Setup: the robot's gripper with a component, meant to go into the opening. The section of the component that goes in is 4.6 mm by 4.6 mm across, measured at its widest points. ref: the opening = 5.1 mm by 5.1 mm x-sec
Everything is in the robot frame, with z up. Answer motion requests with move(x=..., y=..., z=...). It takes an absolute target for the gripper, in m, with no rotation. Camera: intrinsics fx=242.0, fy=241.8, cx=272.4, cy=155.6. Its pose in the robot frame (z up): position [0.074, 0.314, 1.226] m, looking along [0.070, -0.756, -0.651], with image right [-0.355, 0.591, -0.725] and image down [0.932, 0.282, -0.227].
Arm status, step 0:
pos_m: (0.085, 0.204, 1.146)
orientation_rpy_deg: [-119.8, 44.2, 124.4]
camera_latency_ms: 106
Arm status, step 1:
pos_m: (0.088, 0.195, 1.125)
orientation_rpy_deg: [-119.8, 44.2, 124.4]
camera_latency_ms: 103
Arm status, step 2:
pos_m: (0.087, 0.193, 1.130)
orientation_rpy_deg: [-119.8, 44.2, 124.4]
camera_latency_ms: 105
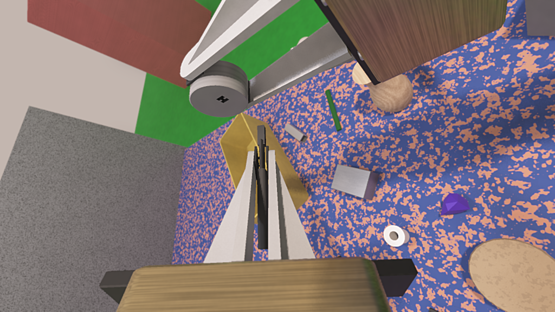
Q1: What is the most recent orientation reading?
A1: [-119.8, 44.2, 124.4]
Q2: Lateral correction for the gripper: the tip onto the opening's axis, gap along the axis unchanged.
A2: move(x=0.084, y=0.199, z=1.164)
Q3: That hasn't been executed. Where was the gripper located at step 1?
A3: (0.088, 0.195, 1.125)
